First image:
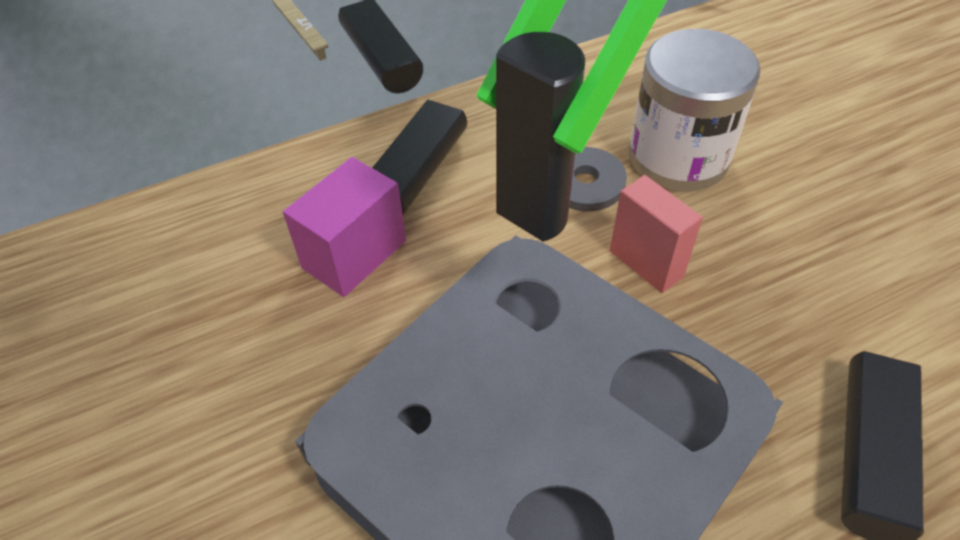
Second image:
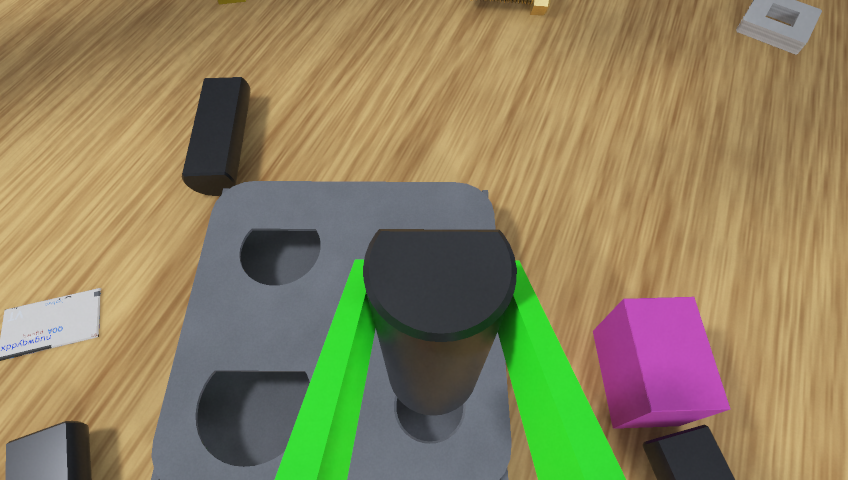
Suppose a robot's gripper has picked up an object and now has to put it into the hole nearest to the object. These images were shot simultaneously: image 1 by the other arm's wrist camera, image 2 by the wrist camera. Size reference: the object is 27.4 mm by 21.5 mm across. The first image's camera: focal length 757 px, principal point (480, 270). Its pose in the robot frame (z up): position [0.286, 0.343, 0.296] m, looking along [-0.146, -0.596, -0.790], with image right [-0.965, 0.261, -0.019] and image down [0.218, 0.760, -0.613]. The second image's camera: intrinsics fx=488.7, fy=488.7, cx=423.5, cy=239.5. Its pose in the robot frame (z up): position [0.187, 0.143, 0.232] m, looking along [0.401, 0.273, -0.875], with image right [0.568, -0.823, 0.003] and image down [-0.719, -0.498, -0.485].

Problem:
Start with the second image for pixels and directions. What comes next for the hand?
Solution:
It's lined up and straight, so slide it straight in.
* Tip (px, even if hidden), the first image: (531, 217)
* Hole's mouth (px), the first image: (527, 304)
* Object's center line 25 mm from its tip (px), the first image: (534, 170)
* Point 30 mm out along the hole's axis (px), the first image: (529, 262)
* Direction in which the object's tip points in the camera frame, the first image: [0.02, 0.61, 0.79]
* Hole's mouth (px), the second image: (429, 404)
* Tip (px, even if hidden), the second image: (432, 369)
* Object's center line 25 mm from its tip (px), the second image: (434, 345)
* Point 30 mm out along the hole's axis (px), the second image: (431, 389)
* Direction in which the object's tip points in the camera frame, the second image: [0.00, 0.48, 0.87]
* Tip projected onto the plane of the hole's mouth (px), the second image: (430, 404)
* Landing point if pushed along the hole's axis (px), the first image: (527, 304)
